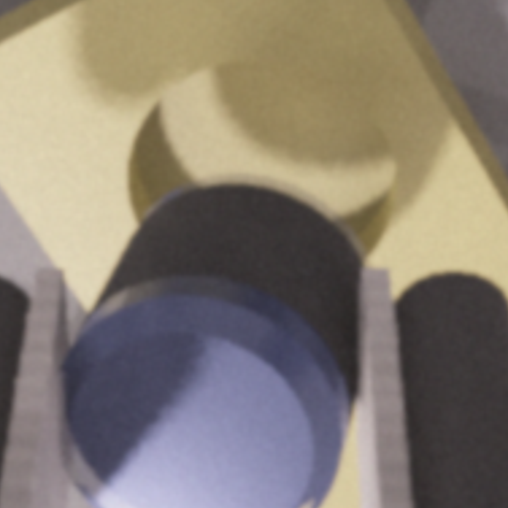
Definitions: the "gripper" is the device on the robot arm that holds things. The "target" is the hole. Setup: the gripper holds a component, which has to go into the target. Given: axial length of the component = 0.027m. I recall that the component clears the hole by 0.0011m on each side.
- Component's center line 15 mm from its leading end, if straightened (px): (239,373)
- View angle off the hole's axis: 27°
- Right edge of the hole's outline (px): (395,202)
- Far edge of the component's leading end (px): (238,373)
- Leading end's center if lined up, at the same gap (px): (254,231)
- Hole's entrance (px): (261,184)
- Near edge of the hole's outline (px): (277,61)
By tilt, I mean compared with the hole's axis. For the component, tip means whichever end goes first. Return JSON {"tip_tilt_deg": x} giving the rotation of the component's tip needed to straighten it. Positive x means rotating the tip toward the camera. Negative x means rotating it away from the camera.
{"tip_tilt_deg": 2}
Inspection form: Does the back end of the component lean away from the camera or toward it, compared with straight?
The back end leans 2° toward the camera.
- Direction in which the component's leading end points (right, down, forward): [0.16, -0.36, 0.92]
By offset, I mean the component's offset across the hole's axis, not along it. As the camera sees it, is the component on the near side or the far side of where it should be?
the far side
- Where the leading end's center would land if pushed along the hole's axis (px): (258,233)
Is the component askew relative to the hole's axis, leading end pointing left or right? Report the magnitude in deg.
6° right
